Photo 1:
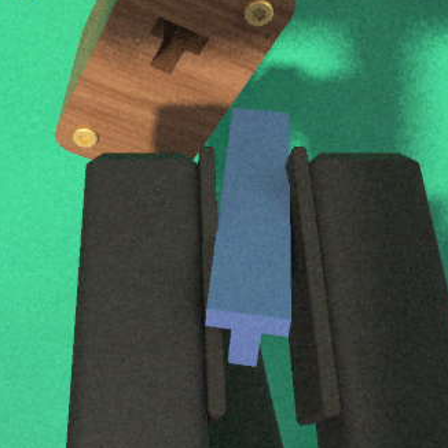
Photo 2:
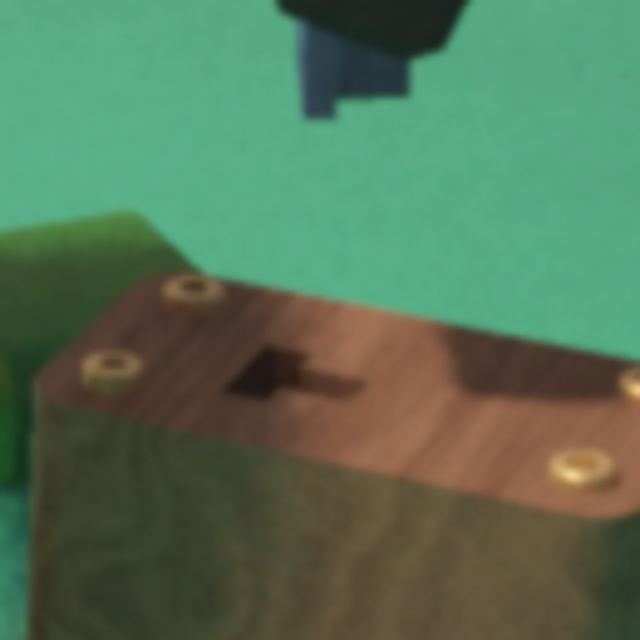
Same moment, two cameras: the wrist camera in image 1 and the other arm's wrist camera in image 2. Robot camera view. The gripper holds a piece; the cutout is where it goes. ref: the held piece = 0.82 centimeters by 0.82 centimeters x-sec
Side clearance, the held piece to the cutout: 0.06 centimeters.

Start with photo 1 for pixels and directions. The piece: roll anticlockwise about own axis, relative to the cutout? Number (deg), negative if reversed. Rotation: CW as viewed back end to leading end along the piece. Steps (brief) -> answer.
Across its leading end, its midline runs from [230, 130] to [285, 135]
Matched to the cutout, that would run from [234, 121] to [281, 145]
So it's rolled about 26° anticlockwise
Answer: +26
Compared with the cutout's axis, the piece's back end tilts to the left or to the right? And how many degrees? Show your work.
Leading end at [258, 133]
30 mm back along its center line: [248, 286]
If it were straight, that would be at [283, 301]
The difference has a component of 34.4 px to the left
At about 9.11 px/mm, that's 34.4 / 9.11 = 3.8 mm
Its back end leans asin(3.8 / 30) = 7° that way, so its leading end points to the right
Answer: Left, 7°
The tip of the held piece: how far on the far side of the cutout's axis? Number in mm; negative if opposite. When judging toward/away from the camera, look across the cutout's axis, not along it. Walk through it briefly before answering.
Photo 1: leading end at [258, 133], cutout at [171, 49]
Photo 2: leading end at [353, 90], cutout at [301, 380]
Let g be the gap along the axis, d the offset away from photo 1's camera, and s the offset to the right in photo 1
s ≈ 12.8 mm
In photo 1 it looks 12.1 mm out along the axis: 0.51 g + 0.85 d - 0.1 s = 12.1
In photo 2 it looks 22.1 mm out along the axis: 0.9 g + 0.09 d + 0.42 s = 22.1
Solving: g = 18.1 mm, d = 4.9 mm
Answer: +4.9
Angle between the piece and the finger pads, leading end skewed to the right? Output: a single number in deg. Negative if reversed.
+9
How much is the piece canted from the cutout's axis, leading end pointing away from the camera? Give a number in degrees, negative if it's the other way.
+5
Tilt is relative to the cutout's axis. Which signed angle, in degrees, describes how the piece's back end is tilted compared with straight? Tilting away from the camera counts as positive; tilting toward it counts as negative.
-5°
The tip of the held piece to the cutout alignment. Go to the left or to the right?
Left
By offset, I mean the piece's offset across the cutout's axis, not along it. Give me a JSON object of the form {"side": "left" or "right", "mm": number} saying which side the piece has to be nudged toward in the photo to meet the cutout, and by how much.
{"side": "left", "mm": 12.8}
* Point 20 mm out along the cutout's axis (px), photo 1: [169, 121]
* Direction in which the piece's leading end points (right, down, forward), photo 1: [0.16, -0.57, 0.81]
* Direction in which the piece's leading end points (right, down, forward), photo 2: [0.11, 0.75, 0.65]
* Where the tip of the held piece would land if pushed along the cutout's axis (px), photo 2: [335, 307]
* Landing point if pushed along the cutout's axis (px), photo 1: [248, 68]
